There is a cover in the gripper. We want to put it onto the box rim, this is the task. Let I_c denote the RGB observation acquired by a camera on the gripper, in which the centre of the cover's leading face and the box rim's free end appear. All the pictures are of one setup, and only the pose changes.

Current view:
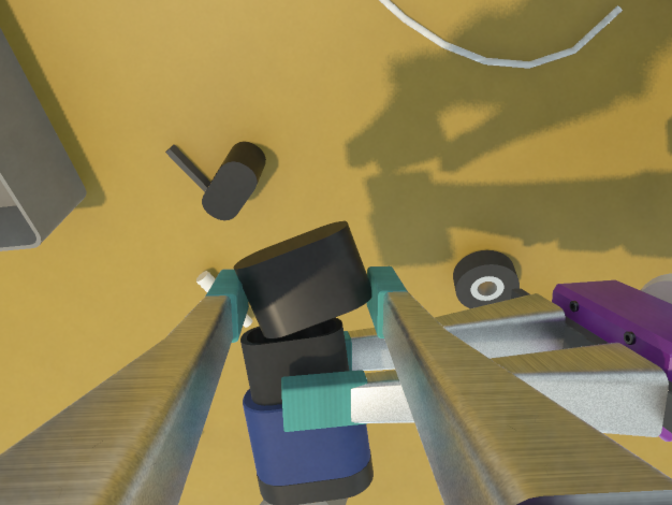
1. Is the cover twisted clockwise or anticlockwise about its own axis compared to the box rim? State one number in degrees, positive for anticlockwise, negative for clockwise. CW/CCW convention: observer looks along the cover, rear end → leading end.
+2.4

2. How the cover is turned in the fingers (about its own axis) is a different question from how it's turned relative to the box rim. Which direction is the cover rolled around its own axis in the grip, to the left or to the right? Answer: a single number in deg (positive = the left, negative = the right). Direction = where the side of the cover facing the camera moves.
+0.2

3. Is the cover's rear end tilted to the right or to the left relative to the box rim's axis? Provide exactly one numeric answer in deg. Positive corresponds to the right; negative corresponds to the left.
-12.8
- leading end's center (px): (318, 312)

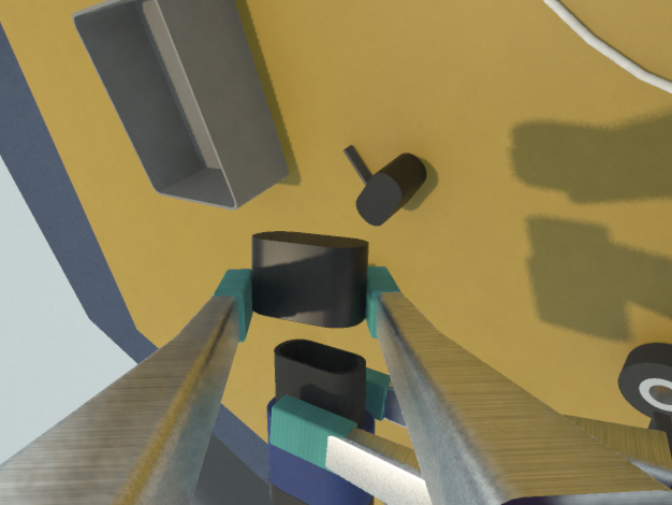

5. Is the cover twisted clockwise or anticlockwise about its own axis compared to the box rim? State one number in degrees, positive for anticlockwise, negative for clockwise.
+9.5

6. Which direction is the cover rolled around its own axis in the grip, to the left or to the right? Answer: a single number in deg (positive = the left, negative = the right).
+28.0

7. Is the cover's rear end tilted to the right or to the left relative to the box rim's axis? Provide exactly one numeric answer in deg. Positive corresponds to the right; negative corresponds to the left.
+2.3
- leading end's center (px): (307, 312)

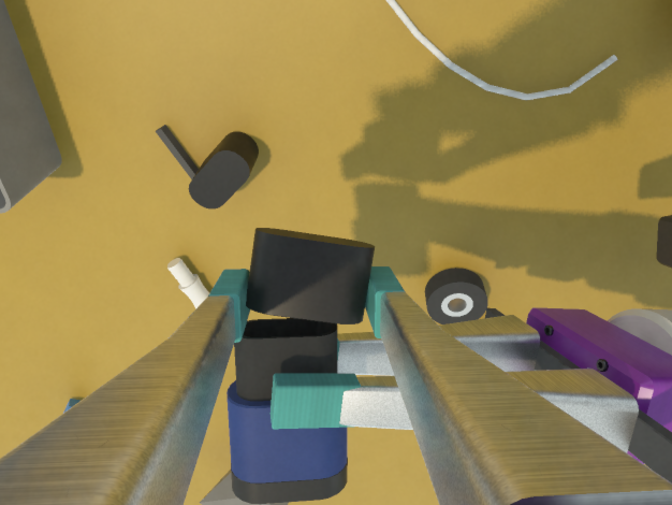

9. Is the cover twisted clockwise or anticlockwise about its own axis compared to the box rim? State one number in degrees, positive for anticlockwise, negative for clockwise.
-1.8

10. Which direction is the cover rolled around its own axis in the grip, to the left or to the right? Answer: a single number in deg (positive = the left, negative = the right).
-0.5

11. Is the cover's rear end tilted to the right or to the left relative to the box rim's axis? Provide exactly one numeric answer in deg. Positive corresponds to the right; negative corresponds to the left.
+9.5
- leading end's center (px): (304, 311)

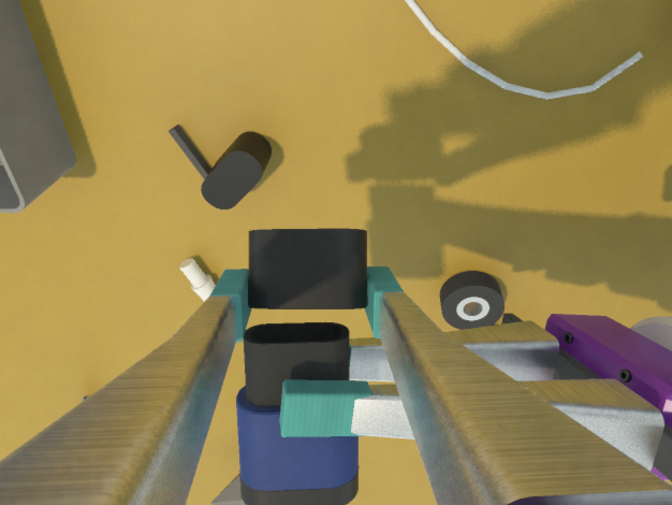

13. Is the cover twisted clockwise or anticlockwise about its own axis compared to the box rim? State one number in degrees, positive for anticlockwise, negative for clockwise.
-9.7

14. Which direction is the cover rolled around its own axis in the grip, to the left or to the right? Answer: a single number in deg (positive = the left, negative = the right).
+9.6

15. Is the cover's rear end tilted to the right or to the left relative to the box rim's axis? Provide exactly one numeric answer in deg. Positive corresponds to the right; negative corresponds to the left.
+1.2
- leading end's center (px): (307, 307)

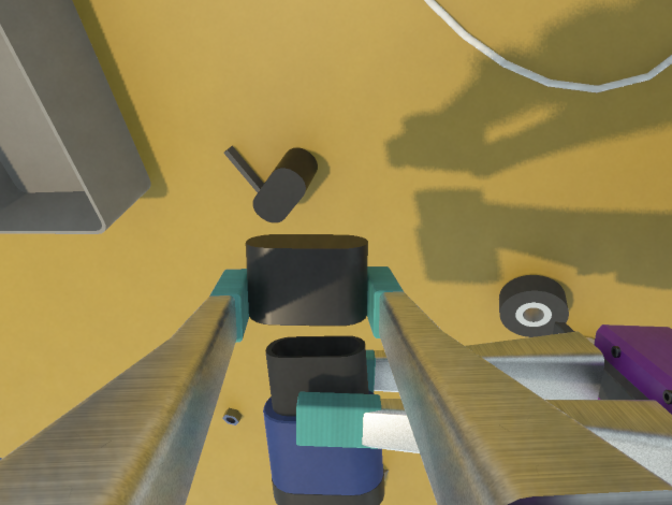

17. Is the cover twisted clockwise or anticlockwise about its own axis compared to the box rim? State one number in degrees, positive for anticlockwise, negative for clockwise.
+4.5

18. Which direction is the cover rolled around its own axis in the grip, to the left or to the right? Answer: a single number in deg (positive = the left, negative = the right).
+6.4

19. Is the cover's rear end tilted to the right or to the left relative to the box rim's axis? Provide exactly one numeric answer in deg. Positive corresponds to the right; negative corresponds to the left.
+4.4
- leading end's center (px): (308, 313)

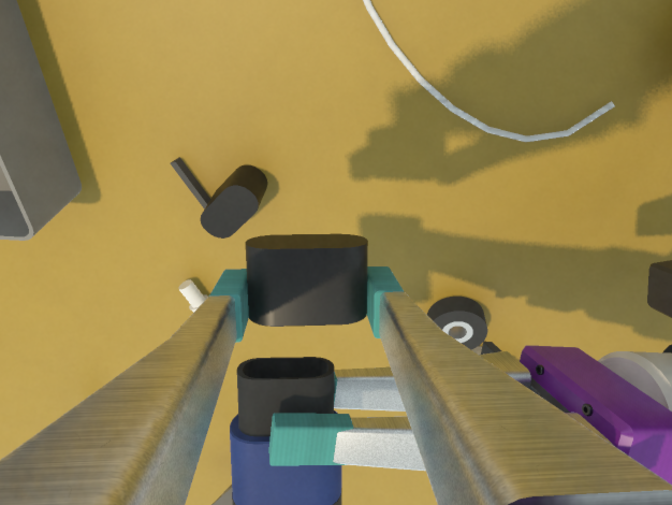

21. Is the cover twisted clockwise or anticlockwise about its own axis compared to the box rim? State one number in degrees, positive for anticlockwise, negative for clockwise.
0.0

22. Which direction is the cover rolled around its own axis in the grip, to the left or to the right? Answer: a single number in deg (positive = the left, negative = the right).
0.0

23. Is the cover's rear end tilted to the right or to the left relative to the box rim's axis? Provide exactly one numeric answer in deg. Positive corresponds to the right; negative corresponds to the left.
-0.8
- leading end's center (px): (308, 313)

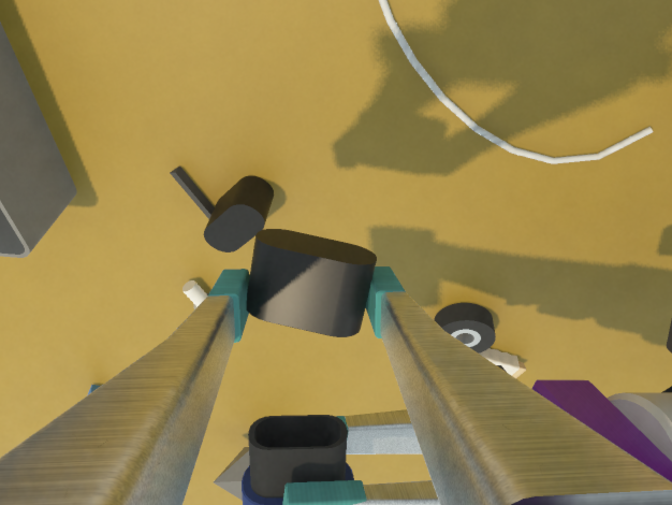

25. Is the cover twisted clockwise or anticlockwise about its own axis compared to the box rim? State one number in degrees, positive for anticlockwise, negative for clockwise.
-10.4

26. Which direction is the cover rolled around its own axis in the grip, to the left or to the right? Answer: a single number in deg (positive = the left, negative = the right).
+10.1

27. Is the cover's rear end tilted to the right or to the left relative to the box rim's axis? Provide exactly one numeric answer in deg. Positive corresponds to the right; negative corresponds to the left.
+9.7
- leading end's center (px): (303, 315)

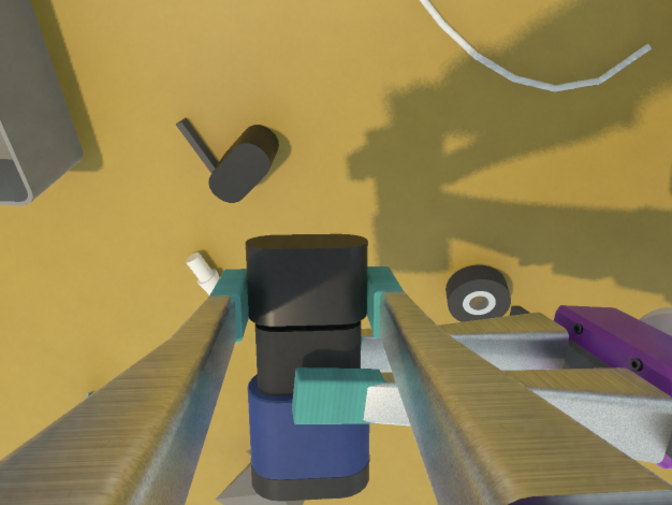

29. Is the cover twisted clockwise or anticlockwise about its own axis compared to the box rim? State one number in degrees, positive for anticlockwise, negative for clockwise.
0.0

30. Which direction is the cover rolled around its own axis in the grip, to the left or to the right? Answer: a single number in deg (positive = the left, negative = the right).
0.0

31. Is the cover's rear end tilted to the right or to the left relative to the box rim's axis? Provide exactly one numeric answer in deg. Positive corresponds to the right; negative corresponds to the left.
0.0
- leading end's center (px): (308, 313)
